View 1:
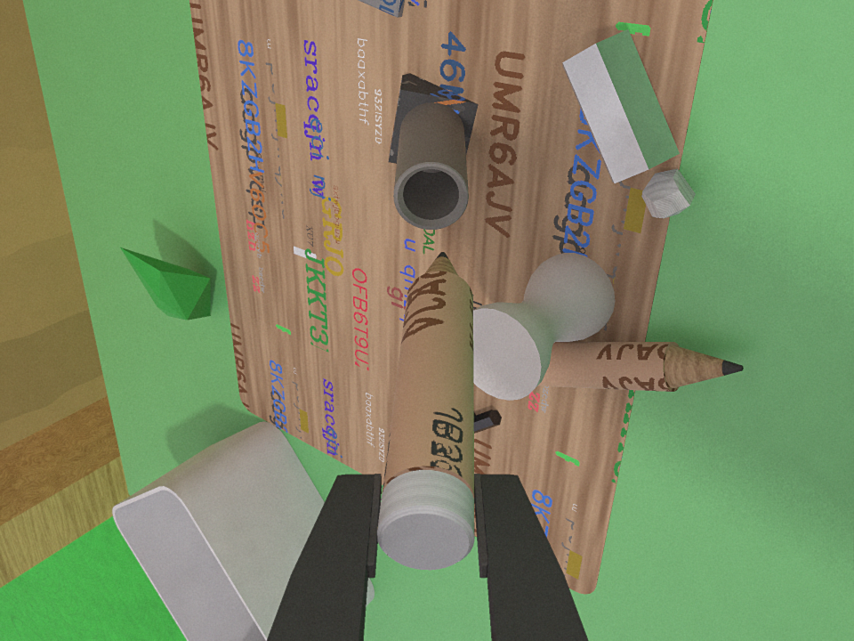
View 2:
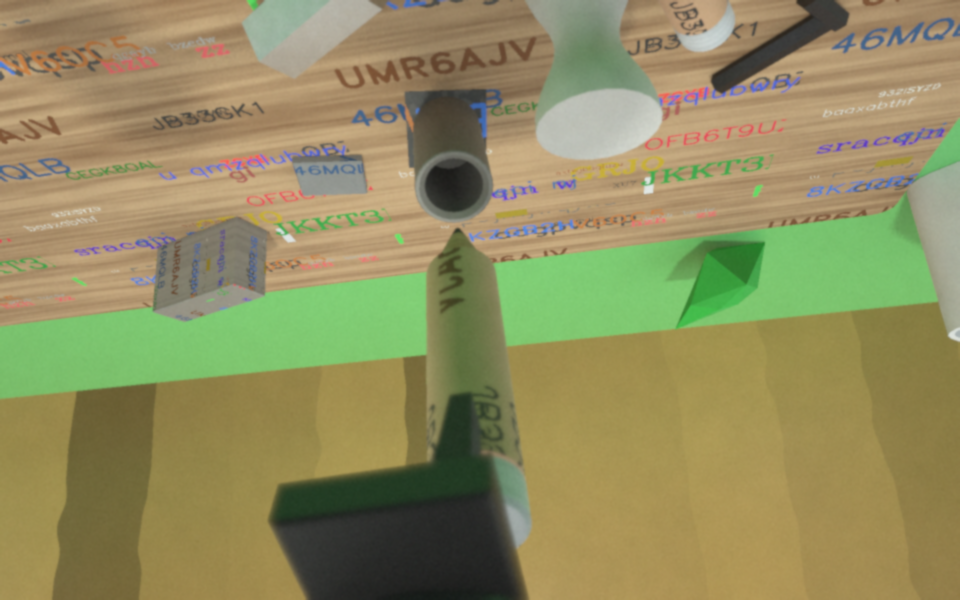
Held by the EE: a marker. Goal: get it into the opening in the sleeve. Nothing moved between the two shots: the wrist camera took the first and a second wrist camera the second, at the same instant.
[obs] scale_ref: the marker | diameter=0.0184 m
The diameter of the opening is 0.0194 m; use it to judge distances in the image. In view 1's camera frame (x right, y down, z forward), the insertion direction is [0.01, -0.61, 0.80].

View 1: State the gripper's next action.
Tilt the marker's back end 2 deg to the right, pivoting on its leading end. Shift the marker 3.8 mm to the left. Then slide it straight in.
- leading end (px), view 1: (442, 254)
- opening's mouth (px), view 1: (431, 197)
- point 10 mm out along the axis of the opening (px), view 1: (430, 211)
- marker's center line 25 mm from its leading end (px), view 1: (439, 300)
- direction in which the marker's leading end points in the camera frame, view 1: [0.05, -0.58, 0.81]
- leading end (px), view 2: (457, 230)
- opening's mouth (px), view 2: (454, 188)
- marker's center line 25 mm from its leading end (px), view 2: (461, 278)
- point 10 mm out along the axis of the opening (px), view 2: (455, 201)
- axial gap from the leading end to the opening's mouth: 37.2 mm
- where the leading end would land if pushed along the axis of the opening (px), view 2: (451, 177)
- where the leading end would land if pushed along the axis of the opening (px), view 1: (442, 196)
